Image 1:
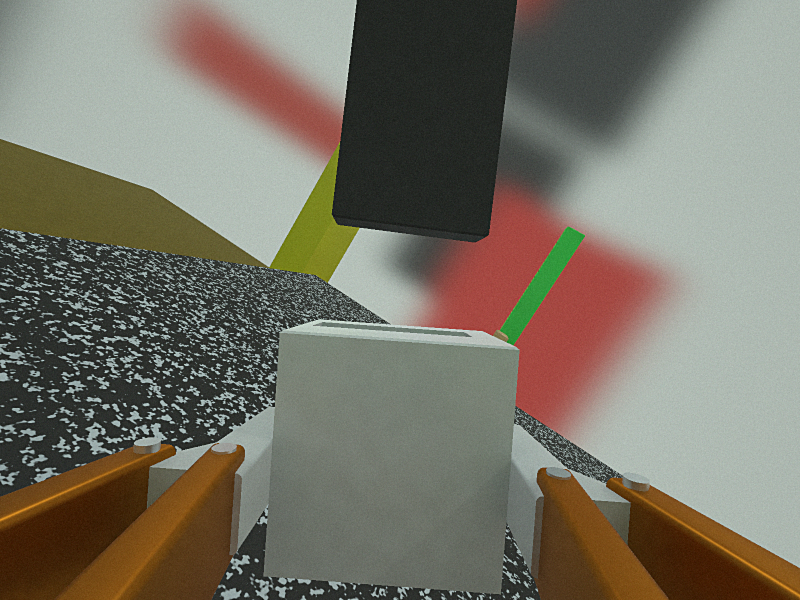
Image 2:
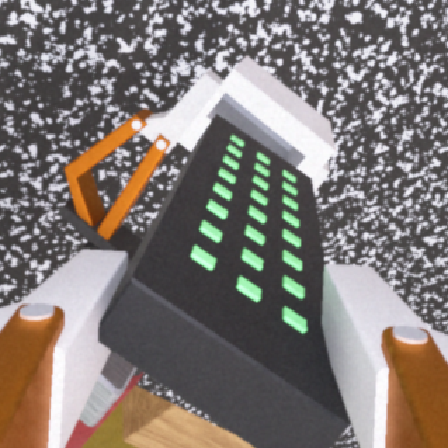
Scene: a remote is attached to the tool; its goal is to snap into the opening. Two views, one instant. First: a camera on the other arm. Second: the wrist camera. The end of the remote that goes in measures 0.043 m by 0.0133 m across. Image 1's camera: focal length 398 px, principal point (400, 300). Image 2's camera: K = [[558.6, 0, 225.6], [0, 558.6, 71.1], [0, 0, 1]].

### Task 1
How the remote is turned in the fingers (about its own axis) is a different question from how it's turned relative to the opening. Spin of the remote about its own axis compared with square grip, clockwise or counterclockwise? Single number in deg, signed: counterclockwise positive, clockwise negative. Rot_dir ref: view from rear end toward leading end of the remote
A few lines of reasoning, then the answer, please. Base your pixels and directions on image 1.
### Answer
Across its leading end, its midline runs from (335, 221) to (480, 240)
Square in the fingers, that would run from (343, 215) to (462, 243)
So it's rolled about 31° clockwise
Answer: -31
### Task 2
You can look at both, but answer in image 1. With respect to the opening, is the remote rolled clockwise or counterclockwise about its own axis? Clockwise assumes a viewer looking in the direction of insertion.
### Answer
counterclockwise
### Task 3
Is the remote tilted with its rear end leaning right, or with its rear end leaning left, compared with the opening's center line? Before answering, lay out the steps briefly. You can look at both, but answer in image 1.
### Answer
Leading end at (408, 230)
50 mm back along its center line: (429, 56)
If it were straight, that would be at (421, 55)
The difference has a component of 8.2 px right
At about 3.5 px/mm, that's 8.2 / 3.5 = 2.3 mm
Its rear end leans asin(2.3 / 50) = 3° that way, so its leading end points left
Answer: right
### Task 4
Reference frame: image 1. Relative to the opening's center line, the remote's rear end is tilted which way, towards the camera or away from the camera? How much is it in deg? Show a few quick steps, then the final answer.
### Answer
If it were straight, the remote would be seen about 99° from end-on
It's seen about 100° from end-on
Its rear end leans 100 - 99 = 1° away from the camera, so its leading end points towards the camera
Answer: 1 degree away
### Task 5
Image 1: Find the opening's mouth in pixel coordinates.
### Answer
(393, 329)
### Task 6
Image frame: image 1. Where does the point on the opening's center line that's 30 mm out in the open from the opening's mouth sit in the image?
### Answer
(400, 225)
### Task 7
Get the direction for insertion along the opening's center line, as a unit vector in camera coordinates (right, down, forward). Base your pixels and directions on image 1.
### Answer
[-0.07, 1.00, 0.02]
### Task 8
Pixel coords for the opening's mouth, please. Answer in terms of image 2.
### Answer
(255, 136)
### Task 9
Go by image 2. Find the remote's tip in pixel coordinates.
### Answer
(254, 159)
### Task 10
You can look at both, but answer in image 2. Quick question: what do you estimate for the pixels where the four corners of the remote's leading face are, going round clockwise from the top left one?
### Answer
(216, 114), (309, 178), (291, 203), (199, 140)
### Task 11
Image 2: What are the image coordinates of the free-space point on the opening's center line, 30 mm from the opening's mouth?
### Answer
(248, 155)
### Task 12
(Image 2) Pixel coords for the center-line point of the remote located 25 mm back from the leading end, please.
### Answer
(250, 182)
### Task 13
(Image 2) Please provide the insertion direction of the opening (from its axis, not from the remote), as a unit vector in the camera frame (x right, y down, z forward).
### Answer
[0.14, -0.13, 0.98]
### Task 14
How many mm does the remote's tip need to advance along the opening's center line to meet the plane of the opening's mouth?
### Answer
28.6 mm
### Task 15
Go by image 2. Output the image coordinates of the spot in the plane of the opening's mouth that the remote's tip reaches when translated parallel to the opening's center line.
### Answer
(260, 140)
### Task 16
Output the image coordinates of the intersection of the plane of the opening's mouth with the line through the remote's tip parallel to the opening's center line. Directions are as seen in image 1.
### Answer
(401, 329)
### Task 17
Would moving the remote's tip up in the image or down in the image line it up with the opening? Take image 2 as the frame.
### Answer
up
